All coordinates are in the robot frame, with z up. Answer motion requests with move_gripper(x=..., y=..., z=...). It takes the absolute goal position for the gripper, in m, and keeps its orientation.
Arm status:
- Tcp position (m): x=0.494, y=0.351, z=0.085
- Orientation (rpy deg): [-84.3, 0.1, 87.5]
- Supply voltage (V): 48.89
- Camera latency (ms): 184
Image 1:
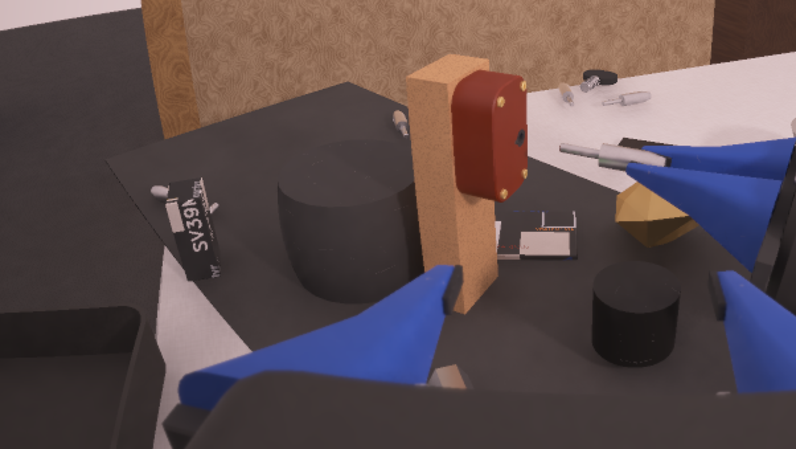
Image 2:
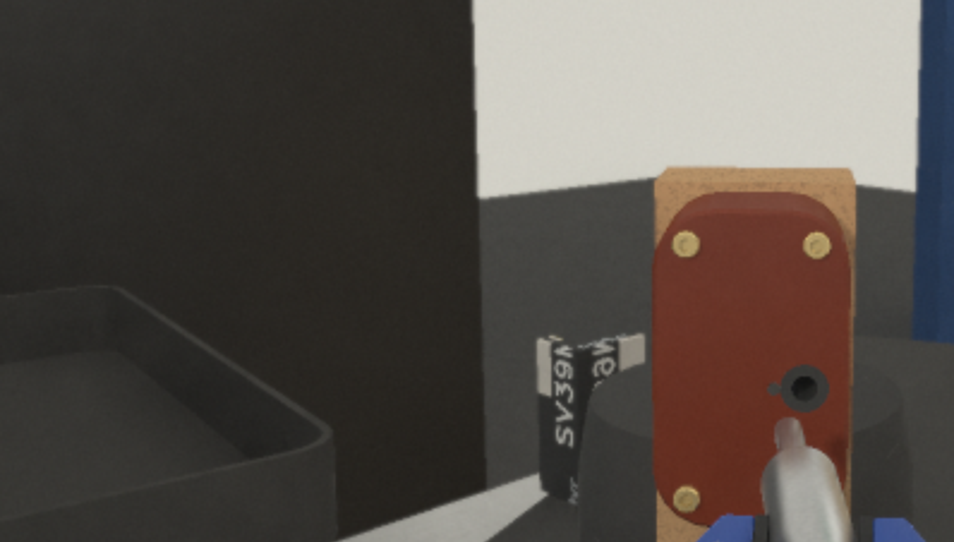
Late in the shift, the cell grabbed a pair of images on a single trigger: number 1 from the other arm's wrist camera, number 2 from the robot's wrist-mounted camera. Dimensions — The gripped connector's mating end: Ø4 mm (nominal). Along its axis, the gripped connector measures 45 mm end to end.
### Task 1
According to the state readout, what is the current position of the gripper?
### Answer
x=0.494, y=0.351, z=0.085
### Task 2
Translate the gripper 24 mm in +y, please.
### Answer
move_gripper(x=0.494, y=0.375, z=0.085)
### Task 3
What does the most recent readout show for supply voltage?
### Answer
48.89 V
